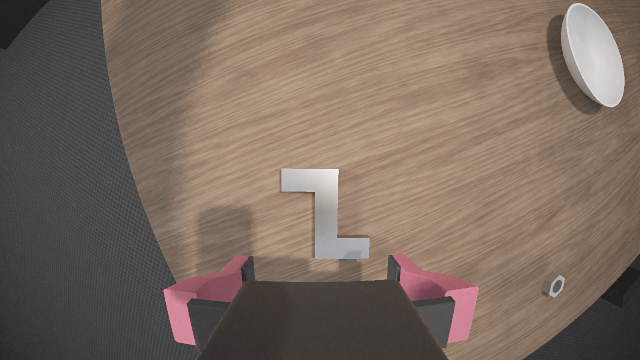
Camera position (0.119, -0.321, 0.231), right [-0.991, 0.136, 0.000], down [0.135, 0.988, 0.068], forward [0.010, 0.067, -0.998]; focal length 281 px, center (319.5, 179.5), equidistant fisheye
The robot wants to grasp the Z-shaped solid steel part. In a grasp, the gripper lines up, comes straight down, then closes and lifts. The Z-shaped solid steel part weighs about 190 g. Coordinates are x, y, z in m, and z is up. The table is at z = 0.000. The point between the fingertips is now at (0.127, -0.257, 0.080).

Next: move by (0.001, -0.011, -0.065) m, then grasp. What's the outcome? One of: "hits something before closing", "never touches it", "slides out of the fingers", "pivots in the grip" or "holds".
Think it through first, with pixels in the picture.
Open fingertips: (269, 228) and (366, 227)
Their height above the table: 0.015 m
Way in: clear.
Between the pads: nothing. They close 0.005 m short of it.
Answer: never touches it

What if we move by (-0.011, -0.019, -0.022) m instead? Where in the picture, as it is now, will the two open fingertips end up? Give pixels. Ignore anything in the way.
(272, 230) and (392, 229)

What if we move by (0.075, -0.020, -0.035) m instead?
(168, 235) and (265, 239)

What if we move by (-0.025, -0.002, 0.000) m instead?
(296, 264) and (427, 259)

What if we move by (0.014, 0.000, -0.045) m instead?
(250, 251) and (354, 251)

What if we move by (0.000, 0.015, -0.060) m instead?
(275, 260) and (371, 259)

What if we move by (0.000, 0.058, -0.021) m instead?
(278, 333) and (384, 330)

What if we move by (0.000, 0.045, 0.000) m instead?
(269, 335) and (390, 333)
